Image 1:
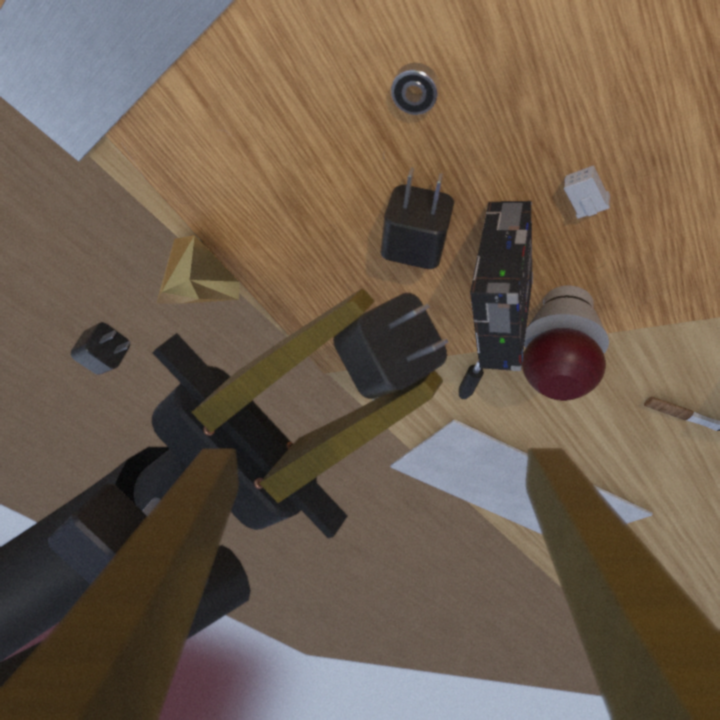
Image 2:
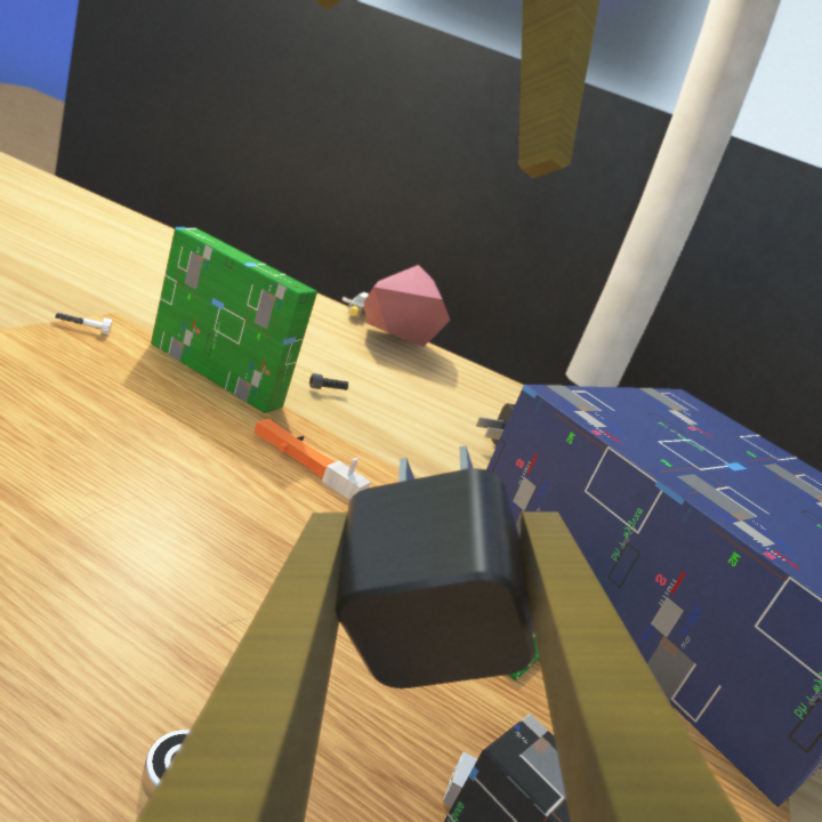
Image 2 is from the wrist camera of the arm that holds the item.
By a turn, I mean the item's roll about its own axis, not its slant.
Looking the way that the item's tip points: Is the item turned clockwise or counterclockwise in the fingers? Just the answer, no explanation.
counterclockwise
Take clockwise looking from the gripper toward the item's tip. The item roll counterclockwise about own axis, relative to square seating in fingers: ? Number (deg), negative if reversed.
15
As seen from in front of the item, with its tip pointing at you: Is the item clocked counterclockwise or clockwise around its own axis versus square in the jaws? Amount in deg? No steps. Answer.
clockwise, 15 degrees
